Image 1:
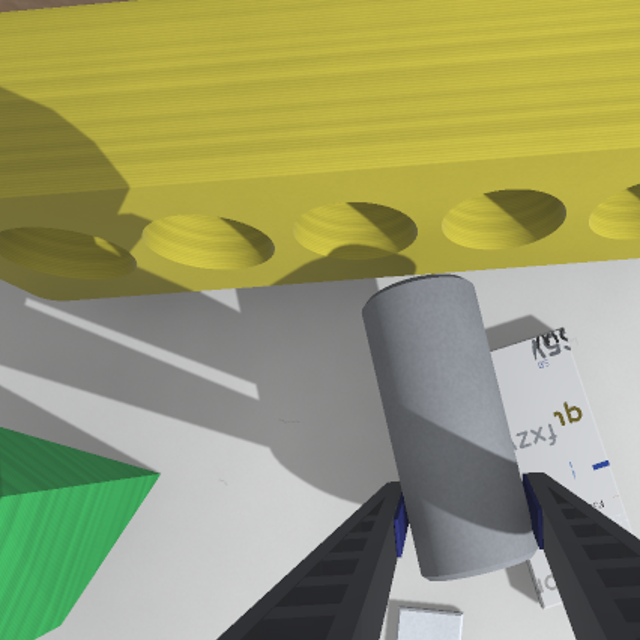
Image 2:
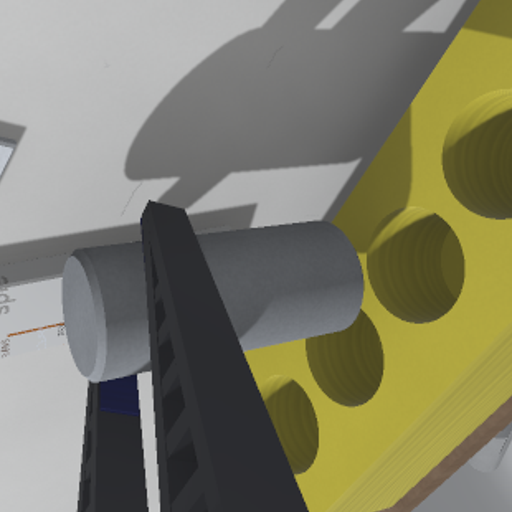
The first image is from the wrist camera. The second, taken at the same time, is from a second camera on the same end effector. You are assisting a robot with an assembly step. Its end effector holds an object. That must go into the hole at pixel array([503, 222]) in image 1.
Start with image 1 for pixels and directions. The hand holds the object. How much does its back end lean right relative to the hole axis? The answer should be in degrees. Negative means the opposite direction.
10
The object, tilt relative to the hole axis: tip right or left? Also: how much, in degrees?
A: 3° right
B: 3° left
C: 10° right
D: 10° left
D
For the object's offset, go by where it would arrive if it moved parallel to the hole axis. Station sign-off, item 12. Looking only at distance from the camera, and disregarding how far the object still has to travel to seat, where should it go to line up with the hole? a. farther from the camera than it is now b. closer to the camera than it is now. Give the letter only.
b
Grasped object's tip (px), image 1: [417, 297]
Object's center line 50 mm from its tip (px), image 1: [469, 520]
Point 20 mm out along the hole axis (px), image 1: [510, 317]
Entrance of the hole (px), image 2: [342, 352]
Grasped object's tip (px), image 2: [329, 274]
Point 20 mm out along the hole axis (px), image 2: [280, 359]
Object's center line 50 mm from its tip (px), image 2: [127, 307]
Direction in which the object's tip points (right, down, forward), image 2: [0.91, -0.07, 0.41]
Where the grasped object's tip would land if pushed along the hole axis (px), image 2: [363, 273]
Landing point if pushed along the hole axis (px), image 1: [414, 246]
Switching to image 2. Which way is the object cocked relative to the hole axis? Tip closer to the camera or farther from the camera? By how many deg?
Closer, 8°
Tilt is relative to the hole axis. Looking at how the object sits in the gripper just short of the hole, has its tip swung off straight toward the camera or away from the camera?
Its tip has swung 8° toward the camera.
